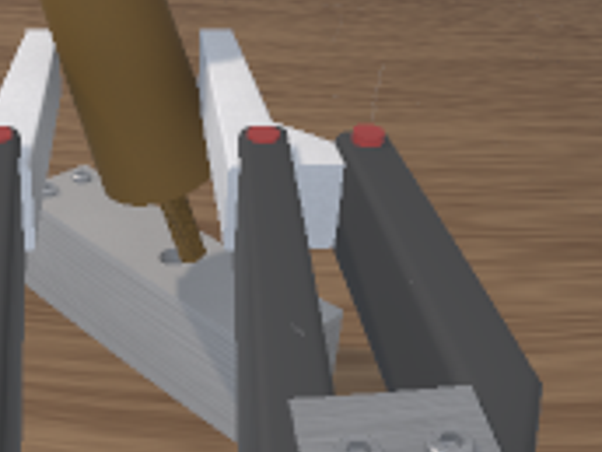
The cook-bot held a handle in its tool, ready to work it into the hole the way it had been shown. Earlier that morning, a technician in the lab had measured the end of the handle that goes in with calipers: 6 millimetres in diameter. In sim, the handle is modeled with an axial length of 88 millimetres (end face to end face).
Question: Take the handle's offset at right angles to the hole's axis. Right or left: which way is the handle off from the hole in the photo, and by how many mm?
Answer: Right, 4.2 mm
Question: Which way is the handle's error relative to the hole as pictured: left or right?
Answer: Right
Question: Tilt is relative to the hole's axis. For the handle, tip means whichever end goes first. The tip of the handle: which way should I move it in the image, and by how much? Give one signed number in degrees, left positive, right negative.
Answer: 17.3°
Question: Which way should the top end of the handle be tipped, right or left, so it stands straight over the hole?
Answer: It should be tipped right.
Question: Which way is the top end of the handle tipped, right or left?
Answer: It's tipped left.
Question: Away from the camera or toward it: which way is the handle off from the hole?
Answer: toward
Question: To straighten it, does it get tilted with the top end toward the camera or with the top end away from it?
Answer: Top away
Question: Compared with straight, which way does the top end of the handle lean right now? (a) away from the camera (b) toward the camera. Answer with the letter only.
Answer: b
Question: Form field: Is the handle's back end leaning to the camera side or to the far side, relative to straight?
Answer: The back end leans 4.1° to the camera side.
